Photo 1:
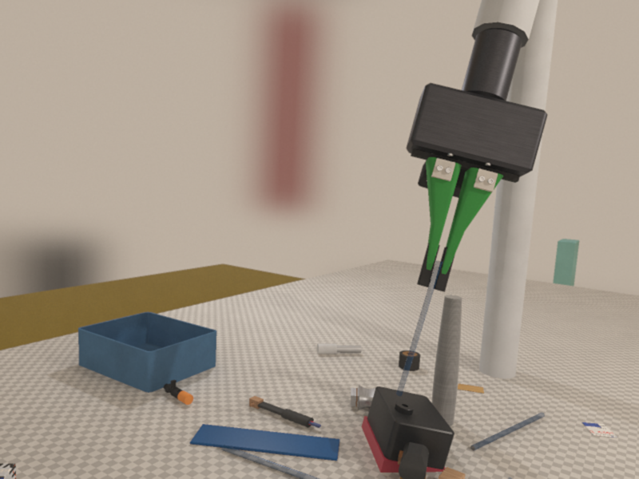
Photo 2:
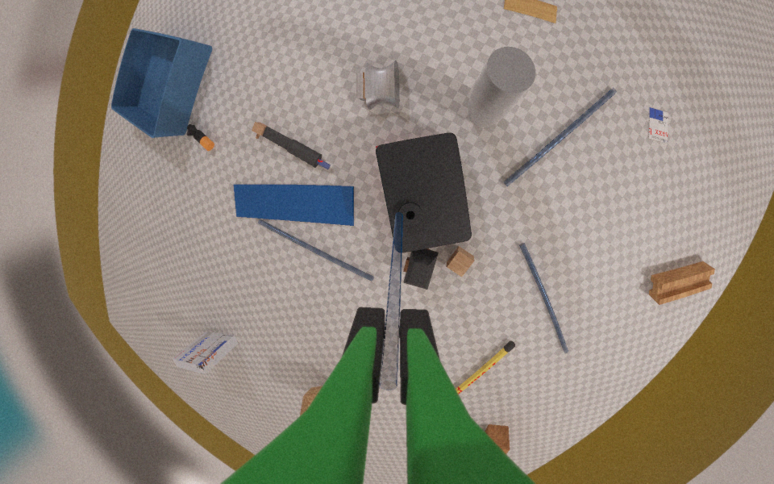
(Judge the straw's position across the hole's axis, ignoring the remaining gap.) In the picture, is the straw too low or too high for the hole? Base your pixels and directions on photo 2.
It's too high in the picture.
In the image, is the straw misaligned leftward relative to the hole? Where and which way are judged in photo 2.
Yes
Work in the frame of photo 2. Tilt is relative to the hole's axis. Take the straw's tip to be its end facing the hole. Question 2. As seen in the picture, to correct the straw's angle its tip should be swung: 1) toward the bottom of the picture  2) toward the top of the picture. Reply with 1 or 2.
1
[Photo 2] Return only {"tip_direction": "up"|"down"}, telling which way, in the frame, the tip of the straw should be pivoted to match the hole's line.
{"tip_direction": "down"}
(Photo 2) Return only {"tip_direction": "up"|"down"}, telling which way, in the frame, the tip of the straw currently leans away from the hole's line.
{"tip_direction": "up"}
